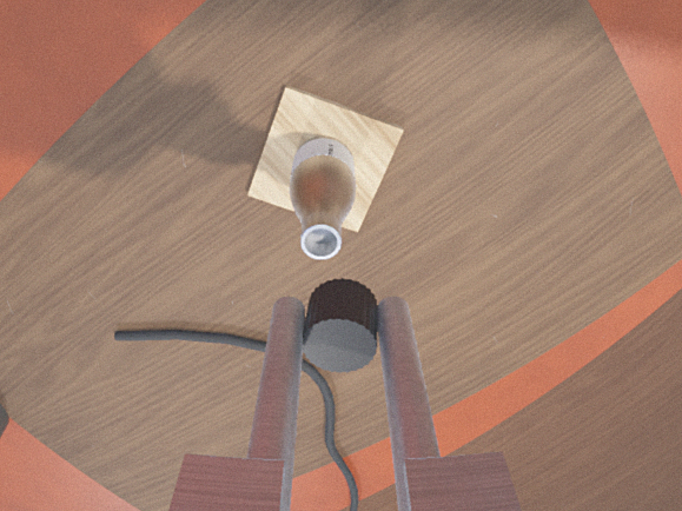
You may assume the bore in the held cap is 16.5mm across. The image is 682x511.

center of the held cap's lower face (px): (342, 305)
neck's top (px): (320, 242)
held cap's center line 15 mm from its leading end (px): (339, 339)
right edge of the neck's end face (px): (341, 242)
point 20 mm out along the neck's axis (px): (319, 274)
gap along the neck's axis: 38.4 mm
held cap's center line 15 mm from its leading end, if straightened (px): (343, 338)
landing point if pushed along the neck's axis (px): (340, 239)

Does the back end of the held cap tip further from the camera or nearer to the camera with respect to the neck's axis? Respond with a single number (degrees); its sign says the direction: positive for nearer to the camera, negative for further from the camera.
-1

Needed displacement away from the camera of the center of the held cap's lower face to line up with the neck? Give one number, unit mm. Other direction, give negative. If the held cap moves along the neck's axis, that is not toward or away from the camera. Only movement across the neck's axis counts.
1.5

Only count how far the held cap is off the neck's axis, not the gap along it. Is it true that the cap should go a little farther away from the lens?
Yes

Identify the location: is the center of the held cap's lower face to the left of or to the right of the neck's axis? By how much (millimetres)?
right, 7.2 mm

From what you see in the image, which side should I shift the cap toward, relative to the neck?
The left
